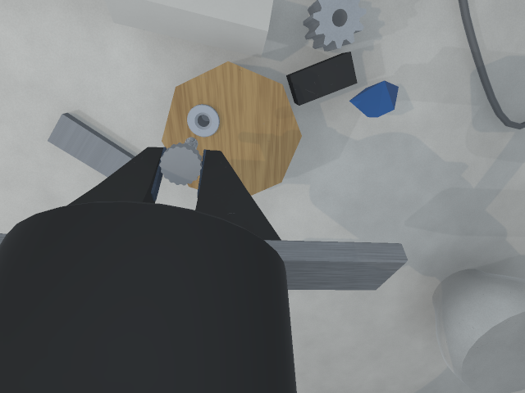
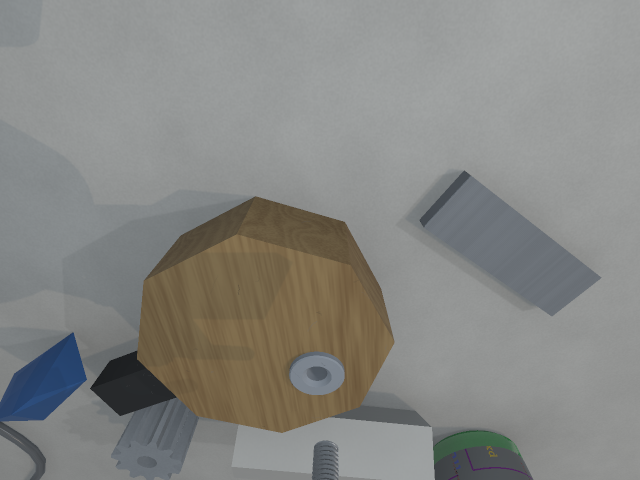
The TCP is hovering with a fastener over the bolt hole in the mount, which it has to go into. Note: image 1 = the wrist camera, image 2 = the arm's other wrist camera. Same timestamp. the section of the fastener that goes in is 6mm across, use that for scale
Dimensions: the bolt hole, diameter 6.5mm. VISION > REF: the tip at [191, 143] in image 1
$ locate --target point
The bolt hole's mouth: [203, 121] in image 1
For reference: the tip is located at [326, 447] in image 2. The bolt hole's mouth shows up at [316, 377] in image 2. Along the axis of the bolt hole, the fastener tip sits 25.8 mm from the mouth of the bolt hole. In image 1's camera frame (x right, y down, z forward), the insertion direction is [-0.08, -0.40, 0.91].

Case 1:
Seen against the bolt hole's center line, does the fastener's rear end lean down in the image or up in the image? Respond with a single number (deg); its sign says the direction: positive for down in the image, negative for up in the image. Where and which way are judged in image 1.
0

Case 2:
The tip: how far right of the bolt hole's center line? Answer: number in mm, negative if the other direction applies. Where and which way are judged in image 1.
-3.1

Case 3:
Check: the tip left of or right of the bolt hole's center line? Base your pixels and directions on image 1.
left

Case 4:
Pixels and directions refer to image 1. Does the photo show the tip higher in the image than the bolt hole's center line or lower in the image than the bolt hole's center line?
lower

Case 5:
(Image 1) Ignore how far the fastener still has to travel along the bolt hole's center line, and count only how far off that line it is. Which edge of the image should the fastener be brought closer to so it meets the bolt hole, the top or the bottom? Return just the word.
top
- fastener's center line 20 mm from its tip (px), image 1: [186, 154]
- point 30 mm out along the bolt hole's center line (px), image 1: [196, 132]
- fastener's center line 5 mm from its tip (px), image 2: [325, 469]
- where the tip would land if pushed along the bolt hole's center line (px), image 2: [325, 362]
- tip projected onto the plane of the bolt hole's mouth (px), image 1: [198, 132]

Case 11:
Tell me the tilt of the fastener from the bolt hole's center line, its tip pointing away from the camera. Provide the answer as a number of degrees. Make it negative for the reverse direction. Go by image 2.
0
